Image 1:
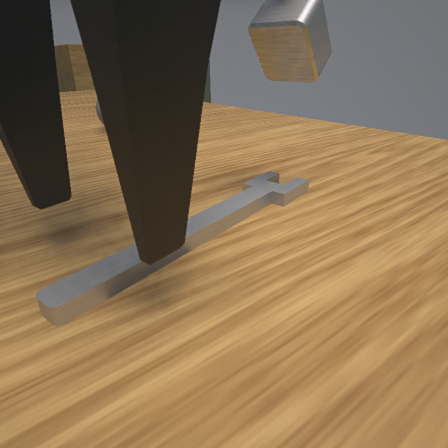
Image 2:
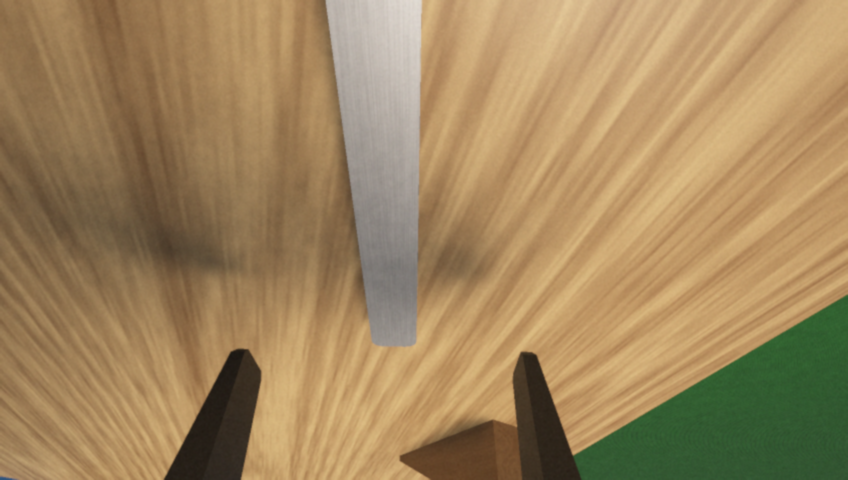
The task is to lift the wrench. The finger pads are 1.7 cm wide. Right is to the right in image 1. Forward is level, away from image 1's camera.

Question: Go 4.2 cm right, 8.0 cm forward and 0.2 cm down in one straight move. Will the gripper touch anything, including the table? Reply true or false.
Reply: false
